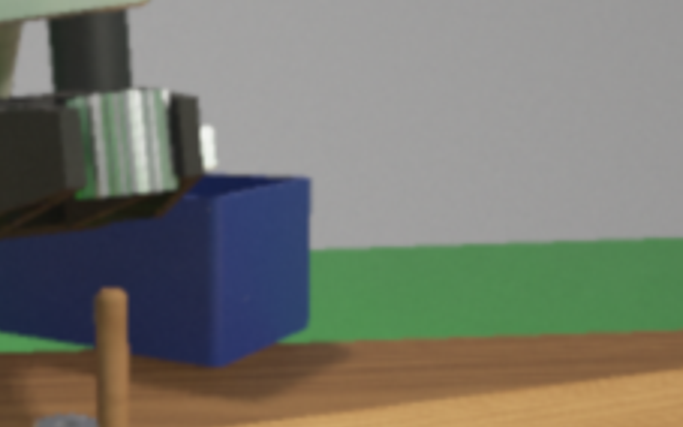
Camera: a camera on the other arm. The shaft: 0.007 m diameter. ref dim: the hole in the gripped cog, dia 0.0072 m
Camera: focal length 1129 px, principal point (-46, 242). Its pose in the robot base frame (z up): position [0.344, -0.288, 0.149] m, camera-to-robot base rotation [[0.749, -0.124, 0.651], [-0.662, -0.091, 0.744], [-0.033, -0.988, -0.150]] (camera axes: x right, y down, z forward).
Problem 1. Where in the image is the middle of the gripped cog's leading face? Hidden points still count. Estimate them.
(126, 193)
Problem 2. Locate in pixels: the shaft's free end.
(110, 290)
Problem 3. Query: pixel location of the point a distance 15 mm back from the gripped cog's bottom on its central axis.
(119, 123)
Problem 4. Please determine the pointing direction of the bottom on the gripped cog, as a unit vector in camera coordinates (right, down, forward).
[0.11, 0.99, 0.04]
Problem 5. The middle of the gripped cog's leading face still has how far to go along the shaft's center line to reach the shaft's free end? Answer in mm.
22.2 mm
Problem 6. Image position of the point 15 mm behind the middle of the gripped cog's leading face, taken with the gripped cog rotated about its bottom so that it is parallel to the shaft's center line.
(125, 123)
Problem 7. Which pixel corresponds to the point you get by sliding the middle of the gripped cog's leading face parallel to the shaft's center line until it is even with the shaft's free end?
(127, 295)
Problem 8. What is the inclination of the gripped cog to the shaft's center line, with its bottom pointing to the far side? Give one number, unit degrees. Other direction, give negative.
-6
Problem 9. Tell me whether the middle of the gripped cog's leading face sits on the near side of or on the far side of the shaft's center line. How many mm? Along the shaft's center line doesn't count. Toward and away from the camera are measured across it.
Can't tell exactly from this view: somewhere between 11.0 mm to the near side and 4.0 mm to the far side. I'd look again from closer, or from another side.
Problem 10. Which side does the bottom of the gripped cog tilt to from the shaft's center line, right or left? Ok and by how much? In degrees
5 degrees right
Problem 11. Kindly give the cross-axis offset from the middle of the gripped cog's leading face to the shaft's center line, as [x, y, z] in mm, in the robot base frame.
[1.9, 6.3, 0.0]
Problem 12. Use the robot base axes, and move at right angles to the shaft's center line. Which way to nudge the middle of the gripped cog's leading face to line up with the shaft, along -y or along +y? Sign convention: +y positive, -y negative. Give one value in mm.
6.3
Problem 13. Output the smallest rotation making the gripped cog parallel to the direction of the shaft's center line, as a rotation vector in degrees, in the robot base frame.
[8, -1, 0]
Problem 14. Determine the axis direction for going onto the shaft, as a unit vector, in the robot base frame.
[0.00, 0.00, -1.00]
